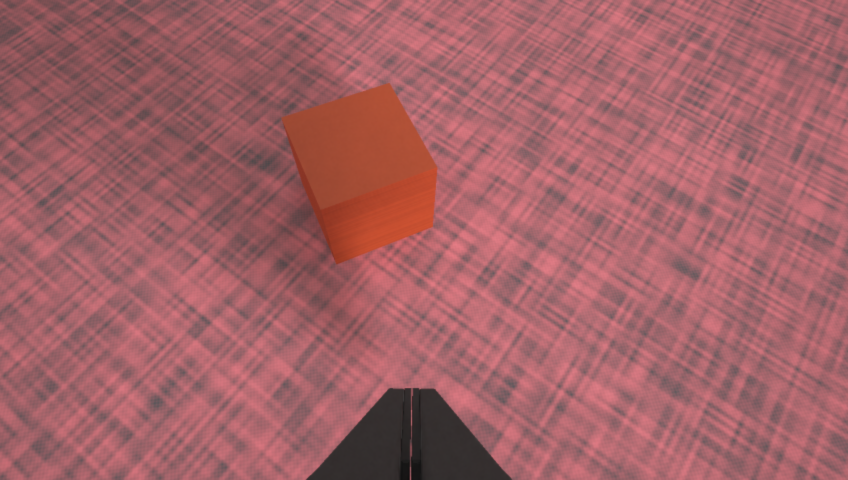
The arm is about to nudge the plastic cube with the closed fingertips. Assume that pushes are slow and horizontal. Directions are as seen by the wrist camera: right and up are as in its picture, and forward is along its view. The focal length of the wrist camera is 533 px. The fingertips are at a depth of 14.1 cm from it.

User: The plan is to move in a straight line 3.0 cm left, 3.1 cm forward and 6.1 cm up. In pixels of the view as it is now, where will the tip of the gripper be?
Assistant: (321, 193)

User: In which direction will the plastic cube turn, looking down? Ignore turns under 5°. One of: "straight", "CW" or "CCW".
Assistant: CW
